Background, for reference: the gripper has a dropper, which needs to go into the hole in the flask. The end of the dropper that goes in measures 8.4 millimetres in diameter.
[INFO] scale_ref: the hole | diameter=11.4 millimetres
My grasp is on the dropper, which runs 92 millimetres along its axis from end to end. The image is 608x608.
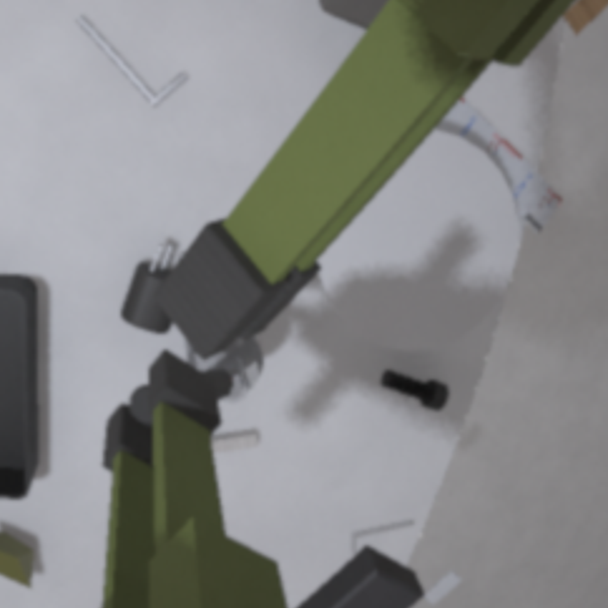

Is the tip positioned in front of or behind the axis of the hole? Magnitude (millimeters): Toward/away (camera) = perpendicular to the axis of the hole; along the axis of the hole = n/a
4.1 mm in front
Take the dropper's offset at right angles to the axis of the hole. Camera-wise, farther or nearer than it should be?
Nearer
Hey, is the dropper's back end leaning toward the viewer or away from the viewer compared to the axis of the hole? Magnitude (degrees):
22° toward
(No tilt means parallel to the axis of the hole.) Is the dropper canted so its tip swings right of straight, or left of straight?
Right
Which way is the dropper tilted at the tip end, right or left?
Right
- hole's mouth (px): (231, 386)
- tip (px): (231, 379)
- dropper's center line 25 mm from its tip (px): (214, 384)
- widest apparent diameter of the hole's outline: 26 px
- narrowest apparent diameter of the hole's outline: 23 px
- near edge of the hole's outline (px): (228, 375)
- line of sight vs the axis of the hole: 24°
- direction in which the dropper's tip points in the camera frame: [0.41, 0.01, 0.91]
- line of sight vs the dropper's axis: 17°
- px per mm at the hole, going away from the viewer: 2.1
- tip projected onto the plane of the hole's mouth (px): (231, 377)
